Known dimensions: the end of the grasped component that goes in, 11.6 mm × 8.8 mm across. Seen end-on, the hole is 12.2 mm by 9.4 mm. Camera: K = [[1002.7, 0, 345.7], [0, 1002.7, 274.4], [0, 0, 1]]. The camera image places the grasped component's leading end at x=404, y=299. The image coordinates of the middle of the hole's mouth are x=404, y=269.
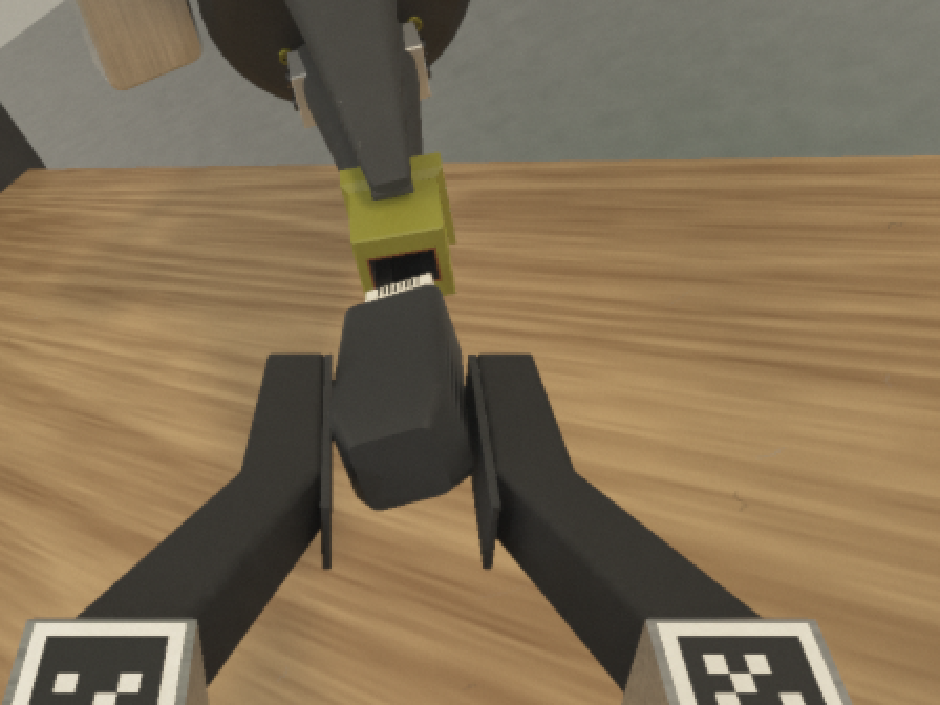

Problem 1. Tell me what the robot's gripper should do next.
Swing the grasped component's tail end 2.3° to the right and 18.2° further from the camera, pivoting on its leading end. Turn it 7.5° clockwise, as seen from its tail end. Move the grasped component 4.0 mm further from the camera. Then push it straight in.
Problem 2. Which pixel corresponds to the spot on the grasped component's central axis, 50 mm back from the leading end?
x=400, y=447
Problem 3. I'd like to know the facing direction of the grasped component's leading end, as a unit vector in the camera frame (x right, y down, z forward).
[0.06, -0.36, 0.93]
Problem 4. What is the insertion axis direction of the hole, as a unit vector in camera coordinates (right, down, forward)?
[-0.01, -0.63, 0.78]
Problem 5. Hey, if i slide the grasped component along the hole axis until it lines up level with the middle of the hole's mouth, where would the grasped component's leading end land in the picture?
x=400, y=253
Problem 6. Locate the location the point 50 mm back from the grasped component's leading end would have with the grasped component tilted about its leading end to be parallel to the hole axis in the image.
x=424, y=538
